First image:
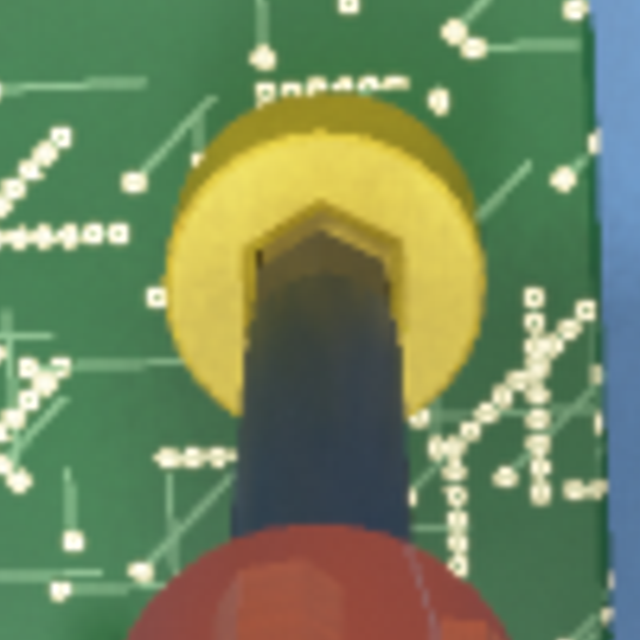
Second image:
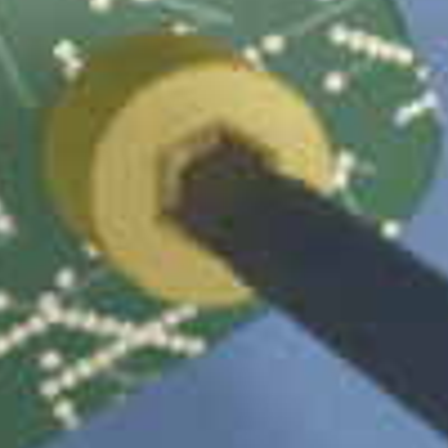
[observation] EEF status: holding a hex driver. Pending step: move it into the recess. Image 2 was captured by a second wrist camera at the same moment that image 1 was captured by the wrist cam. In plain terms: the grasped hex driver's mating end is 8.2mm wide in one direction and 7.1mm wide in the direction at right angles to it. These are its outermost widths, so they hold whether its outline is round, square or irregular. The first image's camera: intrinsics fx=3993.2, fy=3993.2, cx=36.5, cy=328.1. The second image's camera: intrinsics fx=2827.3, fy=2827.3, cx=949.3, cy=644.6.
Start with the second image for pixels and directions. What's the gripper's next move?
It's lined up and straight, so slide it straight in.
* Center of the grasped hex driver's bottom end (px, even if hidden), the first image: x=323, y=299
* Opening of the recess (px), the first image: x=324, y=290
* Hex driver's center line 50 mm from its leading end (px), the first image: x=319, y=600
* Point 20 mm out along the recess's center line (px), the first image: x=319, y=394
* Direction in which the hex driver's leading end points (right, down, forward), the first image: [0.07, -0.27, 0.96]
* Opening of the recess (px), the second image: x=216, y=188
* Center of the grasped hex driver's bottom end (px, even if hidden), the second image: x=222, y=194
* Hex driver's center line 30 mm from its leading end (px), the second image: x=399, y=322
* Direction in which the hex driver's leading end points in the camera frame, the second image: [-0.56, -0.38, 0.73]
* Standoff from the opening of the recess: 1 mm
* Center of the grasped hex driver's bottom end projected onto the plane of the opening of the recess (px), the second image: x=215, y=189
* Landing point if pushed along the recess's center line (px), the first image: x=324, y=292
